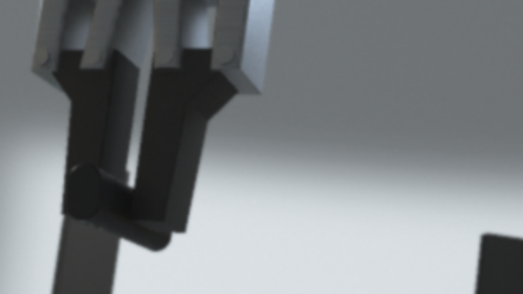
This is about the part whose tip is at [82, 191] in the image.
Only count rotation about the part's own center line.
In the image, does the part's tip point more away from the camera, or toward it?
toward
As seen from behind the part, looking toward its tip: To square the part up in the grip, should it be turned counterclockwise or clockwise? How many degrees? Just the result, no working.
counterclockwise, 9°
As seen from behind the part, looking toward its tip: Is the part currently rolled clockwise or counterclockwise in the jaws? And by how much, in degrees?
clockwise, 9°
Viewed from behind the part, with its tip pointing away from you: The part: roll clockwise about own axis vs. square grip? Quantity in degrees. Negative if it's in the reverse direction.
9
